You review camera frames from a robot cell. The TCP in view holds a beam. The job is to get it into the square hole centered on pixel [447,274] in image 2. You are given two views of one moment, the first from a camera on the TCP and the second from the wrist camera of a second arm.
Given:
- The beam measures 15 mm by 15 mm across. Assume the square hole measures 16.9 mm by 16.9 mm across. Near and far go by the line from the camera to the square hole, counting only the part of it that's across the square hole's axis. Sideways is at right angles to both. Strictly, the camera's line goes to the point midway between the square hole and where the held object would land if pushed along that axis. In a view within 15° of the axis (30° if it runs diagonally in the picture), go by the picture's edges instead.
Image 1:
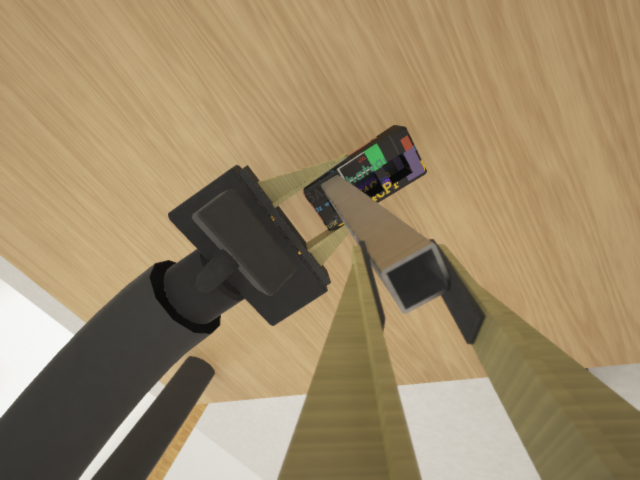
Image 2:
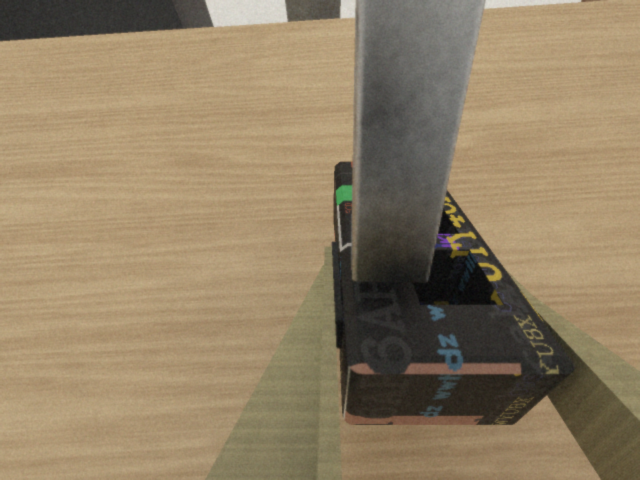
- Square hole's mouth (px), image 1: (342, 203)
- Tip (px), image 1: (334, 188)
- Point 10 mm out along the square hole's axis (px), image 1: (343, 207)
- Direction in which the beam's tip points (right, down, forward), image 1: [-0.12, -0.32, 0.94]
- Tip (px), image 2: (385, 259)
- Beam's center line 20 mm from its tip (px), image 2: (394, 170)
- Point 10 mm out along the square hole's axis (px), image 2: (461, 239)
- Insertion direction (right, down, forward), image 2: [0.00, 0.79, 0.61]
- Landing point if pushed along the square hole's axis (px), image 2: (383, 270)
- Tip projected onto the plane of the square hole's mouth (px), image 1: (333, 187)
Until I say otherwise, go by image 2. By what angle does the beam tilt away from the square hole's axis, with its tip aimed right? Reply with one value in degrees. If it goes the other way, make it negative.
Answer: 4
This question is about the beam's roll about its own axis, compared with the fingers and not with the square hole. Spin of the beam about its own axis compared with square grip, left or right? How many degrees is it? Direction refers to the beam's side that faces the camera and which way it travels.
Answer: 28 degrees right
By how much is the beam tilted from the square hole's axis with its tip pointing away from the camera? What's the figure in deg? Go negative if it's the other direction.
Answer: -5
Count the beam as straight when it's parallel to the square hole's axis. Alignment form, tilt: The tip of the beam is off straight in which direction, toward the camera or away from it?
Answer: The tip is off straight by 5° toward the camera.
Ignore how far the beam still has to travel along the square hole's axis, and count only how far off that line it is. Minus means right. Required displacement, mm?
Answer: -13 mm
